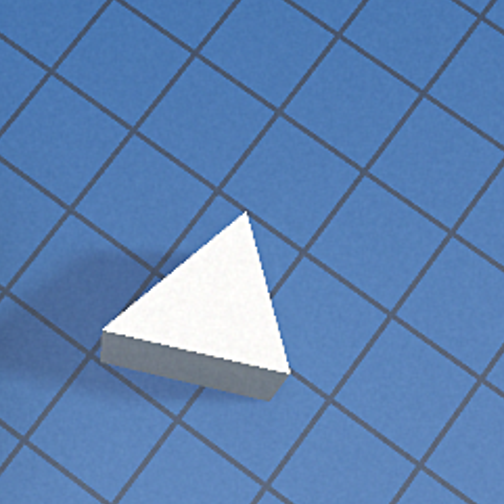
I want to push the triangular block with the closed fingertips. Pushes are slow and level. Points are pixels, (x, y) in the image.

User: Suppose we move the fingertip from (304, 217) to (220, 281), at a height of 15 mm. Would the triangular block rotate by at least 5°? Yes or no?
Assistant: Yes
